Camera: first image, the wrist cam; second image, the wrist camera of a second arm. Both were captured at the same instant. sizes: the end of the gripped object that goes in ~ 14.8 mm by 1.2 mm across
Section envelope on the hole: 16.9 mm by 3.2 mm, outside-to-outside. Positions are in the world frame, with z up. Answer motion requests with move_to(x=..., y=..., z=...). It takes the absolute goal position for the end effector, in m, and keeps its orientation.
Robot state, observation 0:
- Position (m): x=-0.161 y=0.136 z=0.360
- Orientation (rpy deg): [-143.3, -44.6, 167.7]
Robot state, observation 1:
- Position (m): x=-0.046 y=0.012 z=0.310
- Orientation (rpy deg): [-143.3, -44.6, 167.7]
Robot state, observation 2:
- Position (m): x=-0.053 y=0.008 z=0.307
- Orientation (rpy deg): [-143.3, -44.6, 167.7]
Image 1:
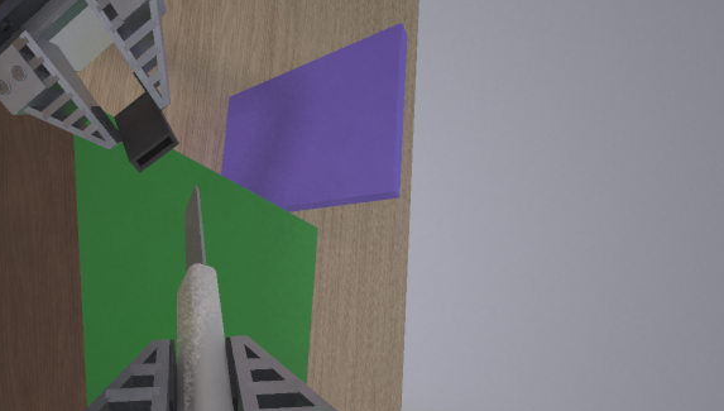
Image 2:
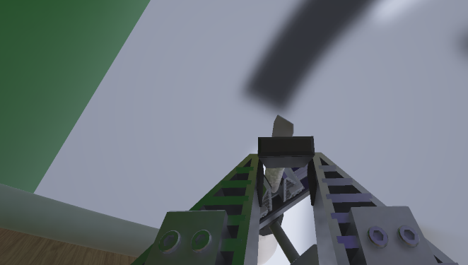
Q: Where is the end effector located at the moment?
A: x=-0.053 y=0.008 z=0.307
